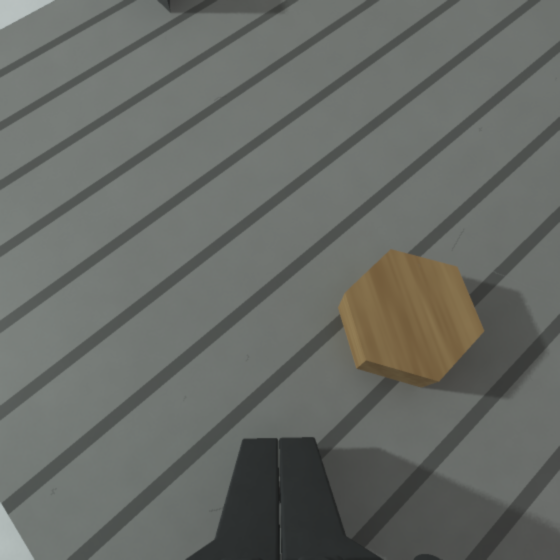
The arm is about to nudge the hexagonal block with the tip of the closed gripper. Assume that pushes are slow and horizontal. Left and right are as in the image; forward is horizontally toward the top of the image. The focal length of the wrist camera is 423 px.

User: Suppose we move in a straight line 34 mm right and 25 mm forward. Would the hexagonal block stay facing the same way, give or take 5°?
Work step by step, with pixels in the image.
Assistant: The push goes from (279, 467) to (408, 362).
In the image, it goes mostly right.
The center of mass is at (406, 318).
The push's line passes below the center of mass.
Pushing right, below the center of mass, turns it counterclockwise.
Answer: No

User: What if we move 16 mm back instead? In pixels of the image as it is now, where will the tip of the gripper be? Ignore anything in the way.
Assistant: (279, 542)
